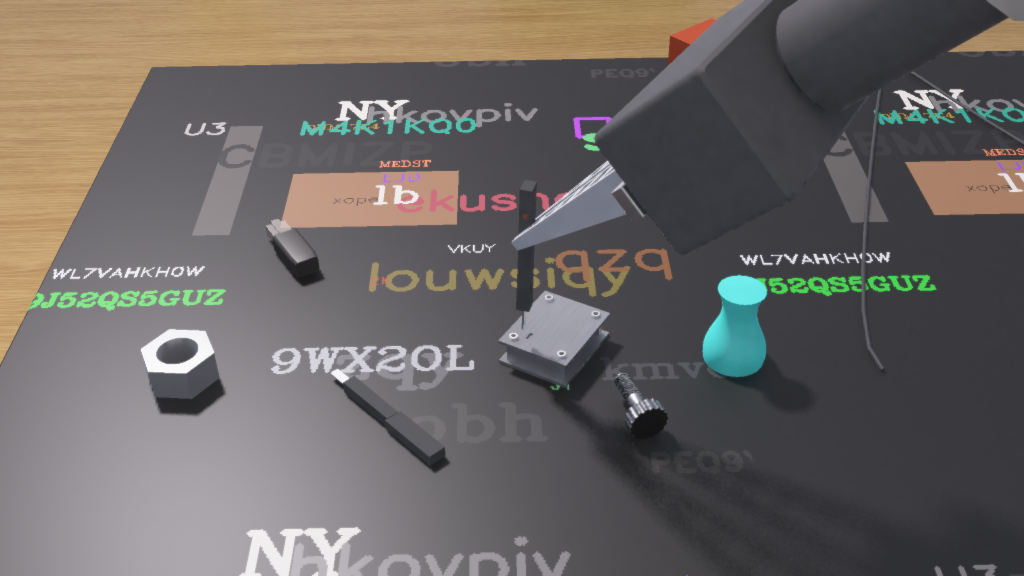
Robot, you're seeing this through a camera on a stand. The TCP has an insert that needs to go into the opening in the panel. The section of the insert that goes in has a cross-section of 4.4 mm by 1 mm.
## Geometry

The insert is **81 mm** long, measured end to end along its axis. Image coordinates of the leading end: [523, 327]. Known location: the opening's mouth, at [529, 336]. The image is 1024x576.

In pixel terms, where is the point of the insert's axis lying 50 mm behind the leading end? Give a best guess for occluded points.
[526, 242]
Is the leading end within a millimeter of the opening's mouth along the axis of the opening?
No
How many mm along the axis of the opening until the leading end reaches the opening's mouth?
9.1 mm
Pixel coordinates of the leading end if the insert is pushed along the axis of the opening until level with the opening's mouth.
[523, 342]
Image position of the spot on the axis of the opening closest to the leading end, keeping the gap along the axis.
[529, 321]
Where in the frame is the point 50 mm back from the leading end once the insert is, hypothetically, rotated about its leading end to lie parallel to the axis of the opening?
[523, 244]
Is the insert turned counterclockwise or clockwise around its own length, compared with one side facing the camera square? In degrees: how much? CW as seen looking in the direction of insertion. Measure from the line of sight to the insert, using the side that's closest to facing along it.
Unclear from this view: somewhere between 34 degrees clockwise and 8 degrees counterclockwise. I'd look again from closer, or from another side.
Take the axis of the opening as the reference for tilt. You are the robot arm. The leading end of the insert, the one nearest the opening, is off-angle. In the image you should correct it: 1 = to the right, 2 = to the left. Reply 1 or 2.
1
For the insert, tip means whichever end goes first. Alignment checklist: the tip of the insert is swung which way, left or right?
left
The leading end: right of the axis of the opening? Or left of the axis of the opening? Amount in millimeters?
Left, 2.8 mm
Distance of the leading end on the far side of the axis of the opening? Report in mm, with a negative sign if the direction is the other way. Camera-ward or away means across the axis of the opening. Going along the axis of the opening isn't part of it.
-4.8
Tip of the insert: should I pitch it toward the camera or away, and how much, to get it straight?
Away, 2°
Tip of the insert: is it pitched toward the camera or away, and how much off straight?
Toward, 2°
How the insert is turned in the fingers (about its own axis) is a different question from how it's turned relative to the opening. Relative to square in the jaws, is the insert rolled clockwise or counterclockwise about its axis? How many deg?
Can't tell exactly from this view: somewhere between 19 degrees clockwise and 23 degrees counterclockwise. A closer look or another angle would help.
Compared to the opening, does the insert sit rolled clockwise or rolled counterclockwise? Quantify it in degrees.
Can't tell exactly from this view: probably between 7 degrees counterclockwise and 50 degrees counterclockwise. A closer look or another angle would help.
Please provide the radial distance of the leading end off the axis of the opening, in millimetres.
5.5 mm
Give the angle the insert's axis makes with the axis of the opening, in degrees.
3 degrees
